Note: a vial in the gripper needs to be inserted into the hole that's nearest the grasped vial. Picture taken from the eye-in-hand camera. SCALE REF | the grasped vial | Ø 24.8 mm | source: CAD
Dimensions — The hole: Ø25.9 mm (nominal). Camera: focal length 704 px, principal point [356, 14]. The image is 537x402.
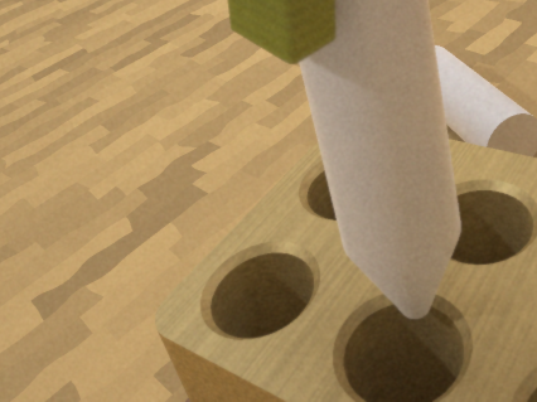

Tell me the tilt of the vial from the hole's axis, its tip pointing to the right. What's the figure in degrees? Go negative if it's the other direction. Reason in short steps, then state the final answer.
Tip at [415, 307]
50 mm back along its center line: [379, 117]
If it were straight, that would be at [373, 122]
The difference has a component of 6.7 px to the right
At about 5.27 px/mm, that's 6.7 / 5.27 = 1.3 mm
Its rear end leans asin(1.3 / 50) = 1° that way, so its tip points to the left
So: -1
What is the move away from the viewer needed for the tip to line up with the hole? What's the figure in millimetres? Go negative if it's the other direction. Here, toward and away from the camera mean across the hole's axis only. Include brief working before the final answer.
Tip at [415, 307], hole at [401, 346]
Gap along the axis ≈ 1.6 mm
Pushed straight in, it lands at [416, 312]
Its miss has a component of 28.8 px away from the viewer
Scale that way ≈ 3.89 px/mm
Offset = 28.8 / 3.89 = 7.4 mm
So: -7.4
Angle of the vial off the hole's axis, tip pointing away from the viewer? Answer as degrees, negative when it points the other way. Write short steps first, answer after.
Tip at [415, 307]
50 mm back along its center line: [379, 117]
If it were straight, that would be at [373, 122]
The difference has a component of 3.6 px away from the viewer
At about 3.0 px/mm, that's 3.6 / 3.0 = 1.2 mm
Its rear end leans asin(1.2 / 50) = 1° that way, so its tip points toward the viewer
So: -1
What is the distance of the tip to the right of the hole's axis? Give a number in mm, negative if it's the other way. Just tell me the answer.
4.9
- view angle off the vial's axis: 43 deg
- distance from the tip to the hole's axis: 8.9 mm
